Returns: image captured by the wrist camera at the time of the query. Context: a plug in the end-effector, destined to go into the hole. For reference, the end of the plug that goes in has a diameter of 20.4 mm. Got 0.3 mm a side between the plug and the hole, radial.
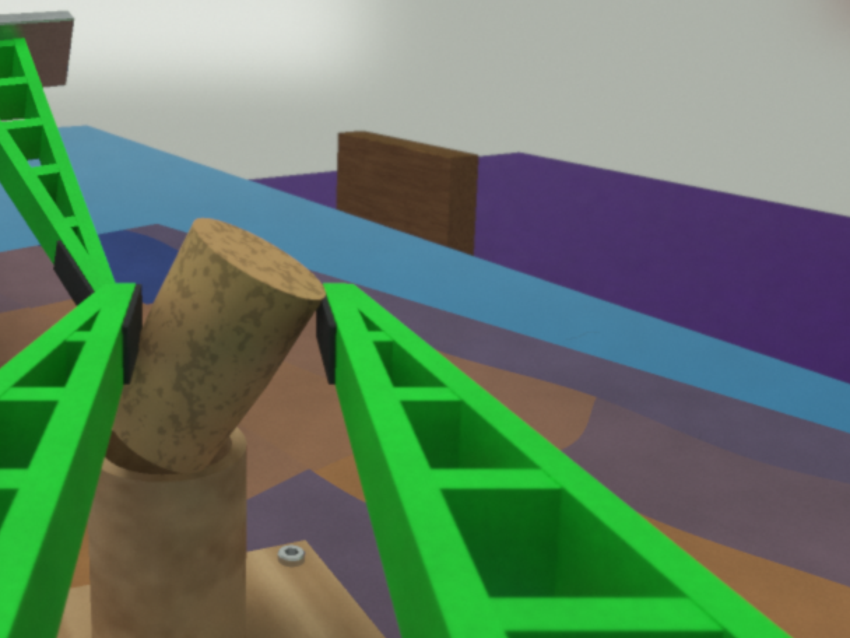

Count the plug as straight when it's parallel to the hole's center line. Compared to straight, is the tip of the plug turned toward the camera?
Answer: No

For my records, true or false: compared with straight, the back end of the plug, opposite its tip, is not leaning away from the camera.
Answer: True

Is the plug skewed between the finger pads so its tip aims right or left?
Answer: left

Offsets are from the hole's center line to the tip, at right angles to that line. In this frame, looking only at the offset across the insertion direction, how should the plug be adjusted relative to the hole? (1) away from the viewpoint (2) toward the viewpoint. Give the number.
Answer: 1

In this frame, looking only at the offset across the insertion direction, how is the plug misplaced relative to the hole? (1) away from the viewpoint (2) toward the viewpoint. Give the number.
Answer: 2
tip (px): (158, 436)
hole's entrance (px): (166, 443)
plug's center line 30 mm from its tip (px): (254, 267)
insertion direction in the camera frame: [0.00, 0.98, 0.20]
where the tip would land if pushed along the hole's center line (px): (159, 472)
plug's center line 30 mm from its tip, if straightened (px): (156, 241)
